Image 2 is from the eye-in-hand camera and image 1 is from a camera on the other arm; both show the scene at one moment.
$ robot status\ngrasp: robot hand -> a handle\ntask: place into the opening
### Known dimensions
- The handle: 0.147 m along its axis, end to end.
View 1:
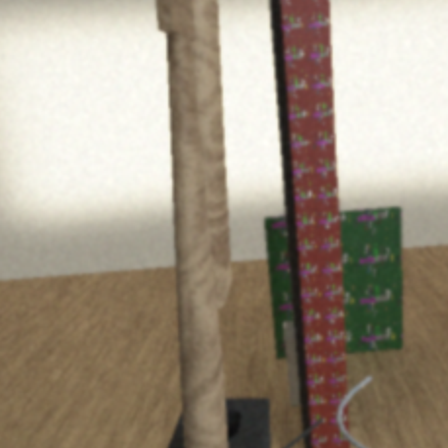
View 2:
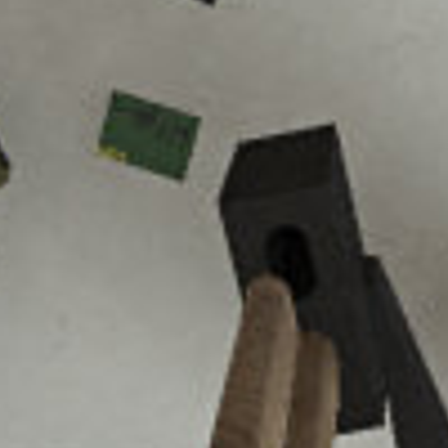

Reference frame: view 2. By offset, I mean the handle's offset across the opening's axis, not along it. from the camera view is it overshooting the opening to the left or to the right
to the left
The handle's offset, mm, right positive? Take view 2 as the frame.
-1.4 mm
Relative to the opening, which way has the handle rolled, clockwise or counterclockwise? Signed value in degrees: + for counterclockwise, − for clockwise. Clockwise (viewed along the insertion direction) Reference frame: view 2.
0
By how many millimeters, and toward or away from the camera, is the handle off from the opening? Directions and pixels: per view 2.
2.4 mm toward the camera.
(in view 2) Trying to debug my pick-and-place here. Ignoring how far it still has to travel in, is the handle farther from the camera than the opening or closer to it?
Closer
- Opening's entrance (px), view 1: (222, 423)
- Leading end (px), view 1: (215, 303)
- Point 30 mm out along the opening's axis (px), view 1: (214, 290)
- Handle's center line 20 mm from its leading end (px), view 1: (209, 203)
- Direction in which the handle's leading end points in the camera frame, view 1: [0.01, 0.92, 0.40]
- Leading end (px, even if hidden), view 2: (274, 305)
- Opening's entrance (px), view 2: (291, 263)
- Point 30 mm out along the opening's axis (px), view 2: (279, 329)
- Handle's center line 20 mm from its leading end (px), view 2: (264, 357)
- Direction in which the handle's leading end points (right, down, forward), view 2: [-0.01, -0.32, 0.95]
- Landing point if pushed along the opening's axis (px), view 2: (285, 249)
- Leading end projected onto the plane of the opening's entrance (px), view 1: (221, 417)
